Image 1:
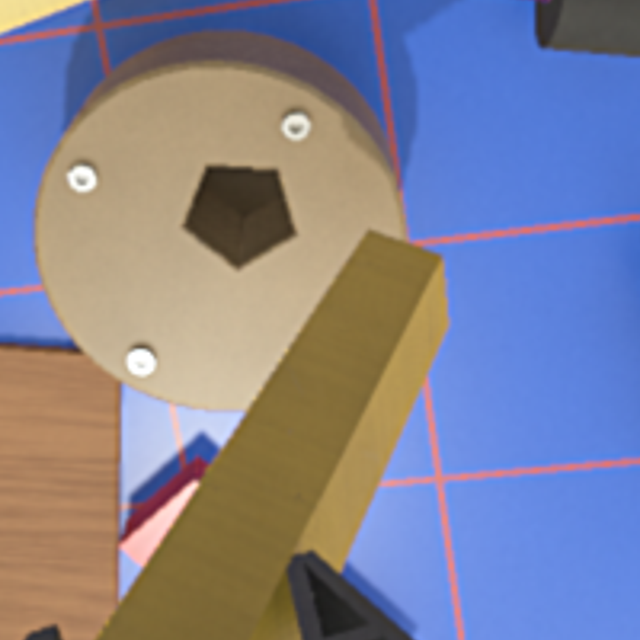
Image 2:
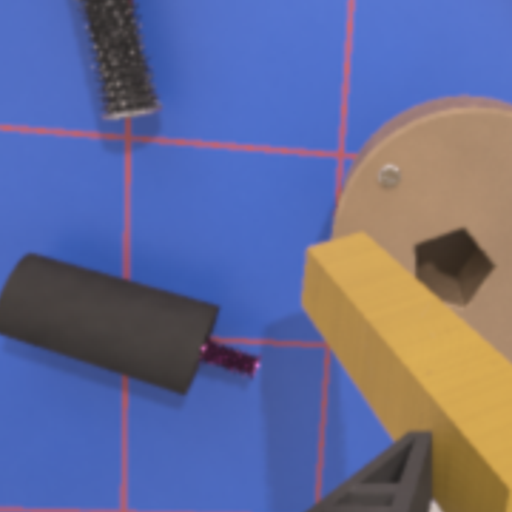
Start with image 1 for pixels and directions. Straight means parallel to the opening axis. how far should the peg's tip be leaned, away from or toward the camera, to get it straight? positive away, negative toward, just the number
+3°
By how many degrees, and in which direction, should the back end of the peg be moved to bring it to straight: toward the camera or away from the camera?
3°, toward the camera
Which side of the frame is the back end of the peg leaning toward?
Left
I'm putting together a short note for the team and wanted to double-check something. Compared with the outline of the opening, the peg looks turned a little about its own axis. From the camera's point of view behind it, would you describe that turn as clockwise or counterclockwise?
Clockwise
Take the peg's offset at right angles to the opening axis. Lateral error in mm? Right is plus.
28.0 mm
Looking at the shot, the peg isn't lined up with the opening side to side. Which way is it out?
Right
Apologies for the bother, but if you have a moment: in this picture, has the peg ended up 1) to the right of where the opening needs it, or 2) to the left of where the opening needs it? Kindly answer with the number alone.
1
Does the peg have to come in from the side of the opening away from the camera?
Yes
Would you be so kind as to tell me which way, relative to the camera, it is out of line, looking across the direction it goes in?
Away from the camera
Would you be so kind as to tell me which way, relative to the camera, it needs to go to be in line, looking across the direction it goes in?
Toward the camera
